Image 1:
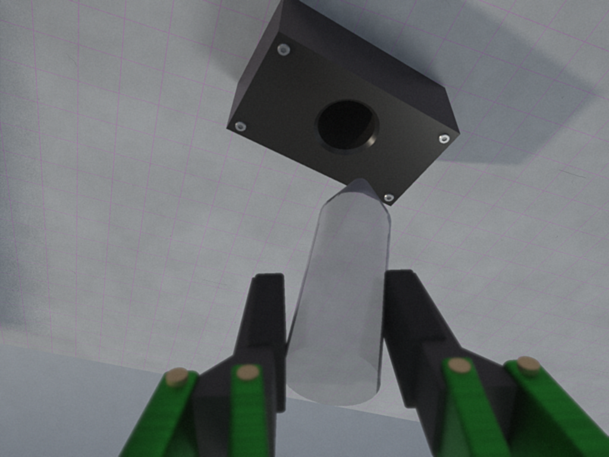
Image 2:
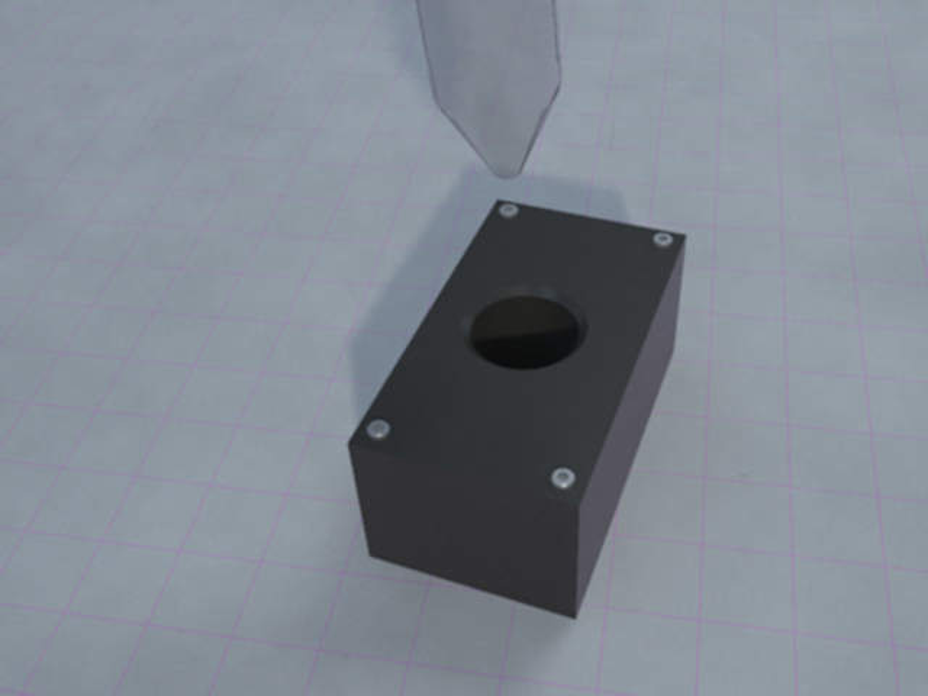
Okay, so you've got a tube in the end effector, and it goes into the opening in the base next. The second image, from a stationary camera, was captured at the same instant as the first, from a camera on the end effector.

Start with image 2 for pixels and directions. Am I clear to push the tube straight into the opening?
No. Swing the tube's back end 4 degrees to the right and 9 degrees away from the viewer, pivoting on its leading end. Move the tube 3.0 mm to the right and 4.0 mm toward the viewer. Then guide it straight in.
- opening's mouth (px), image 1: x=346, y=128
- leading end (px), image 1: x=360, y=185
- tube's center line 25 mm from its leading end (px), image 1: x=354, y=222
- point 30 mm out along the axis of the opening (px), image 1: x=348, y=167
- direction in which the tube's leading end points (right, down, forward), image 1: [0.18, -0.63, 0.75]
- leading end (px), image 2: x=507, y=169
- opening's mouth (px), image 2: x=524, y=325
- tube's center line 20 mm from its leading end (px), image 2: x=498, y=99
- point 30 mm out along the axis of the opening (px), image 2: x=522, y=231
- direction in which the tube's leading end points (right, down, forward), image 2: [0.12, 0.60, 0.79]
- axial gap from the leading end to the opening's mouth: 44.7 mm
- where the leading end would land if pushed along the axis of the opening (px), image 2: x=512, y=315
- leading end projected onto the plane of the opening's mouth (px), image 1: x=356, y=124

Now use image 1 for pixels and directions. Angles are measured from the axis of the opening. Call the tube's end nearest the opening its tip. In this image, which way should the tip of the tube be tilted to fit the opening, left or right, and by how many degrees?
Left, 8 degrees

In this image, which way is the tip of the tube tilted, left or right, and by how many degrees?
Right, 8 degrees
